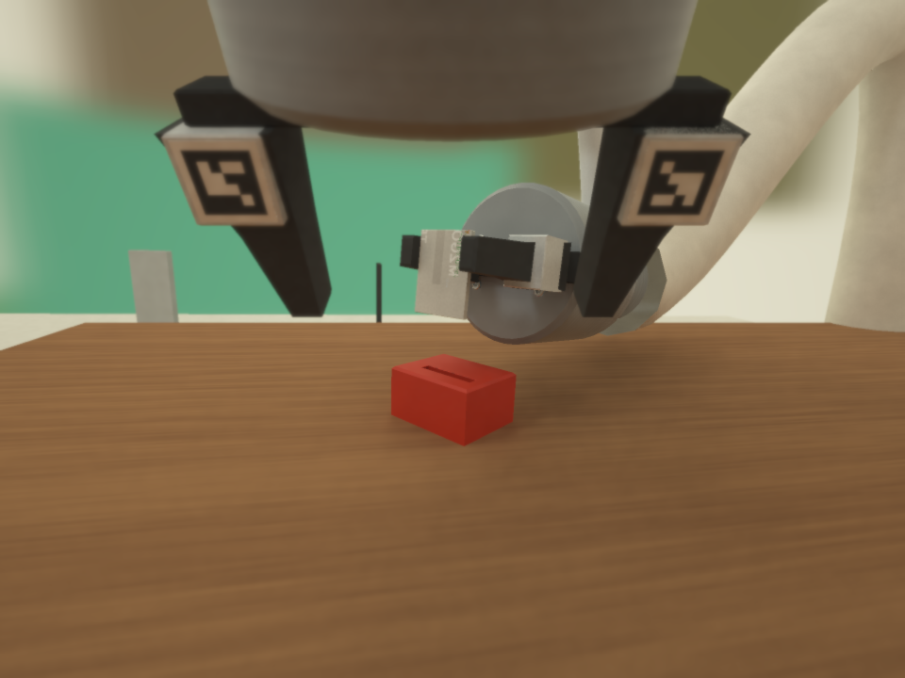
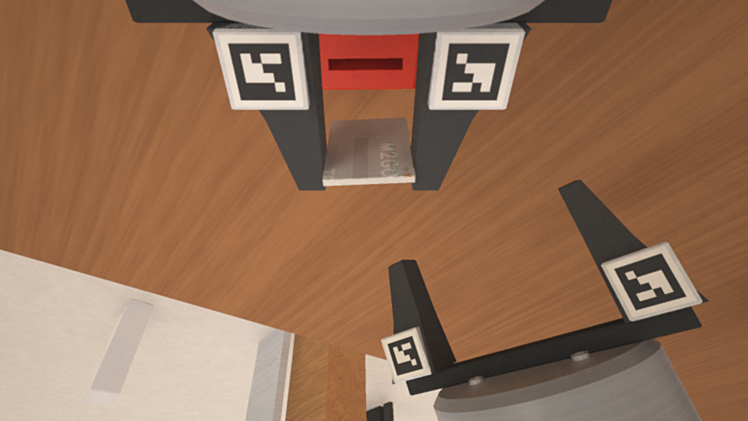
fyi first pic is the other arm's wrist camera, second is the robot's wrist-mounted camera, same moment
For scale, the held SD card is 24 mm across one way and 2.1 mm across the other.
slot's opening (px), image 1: (447, 373)
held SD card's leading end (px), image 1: (439, 315)
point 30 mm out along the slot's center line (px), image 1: (450, 300)
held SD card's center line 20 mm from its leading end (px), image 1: (444, 262)
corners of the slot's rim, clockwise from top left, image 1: (421, 367), (428, 365), (476, 379), (469, 382)
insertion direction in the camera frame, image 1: [-0.04, 0.97, 0.23]
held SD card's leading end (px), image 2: (368, 121)
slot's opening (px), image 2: (365, 64)
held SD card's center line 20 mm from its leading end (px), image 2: (368, 155)
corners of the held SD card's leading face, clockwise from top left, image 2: (331, 120), (406, 116), (406, 122), (332, 126)
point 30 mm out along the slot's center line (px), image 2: (367, 112)
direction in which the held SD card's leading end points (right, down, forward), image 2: [0.00, -0.65, 0.76]
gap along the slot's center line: 25 mm
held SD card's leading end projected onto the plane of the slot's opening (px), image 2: (367, 82)
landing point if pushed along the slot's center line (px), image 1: (437, 377)
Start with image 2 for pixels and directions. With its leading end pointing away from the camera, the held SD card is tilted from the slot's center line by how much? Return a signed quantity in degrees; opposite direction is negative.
+6
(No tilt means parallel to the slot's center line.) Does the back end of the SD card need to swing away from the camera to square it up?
Yes
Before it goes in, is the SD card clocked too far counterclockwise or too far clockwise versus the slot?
counterclockwise
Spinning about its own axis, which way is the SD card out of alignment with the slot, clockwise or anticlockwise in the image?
It's out anticlockwise.
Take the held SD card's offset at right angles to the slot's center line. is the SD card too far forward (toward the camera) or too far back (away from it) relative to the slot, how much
too far back, 7 mm
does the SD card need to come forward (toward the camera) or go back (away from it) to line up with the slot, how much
forward, 7 mm
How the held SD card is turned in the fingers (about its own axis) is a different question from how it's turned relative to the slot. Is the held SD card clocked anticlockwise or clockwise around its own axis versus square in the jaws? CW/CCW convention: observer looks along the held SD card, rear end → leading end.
anticlockwise
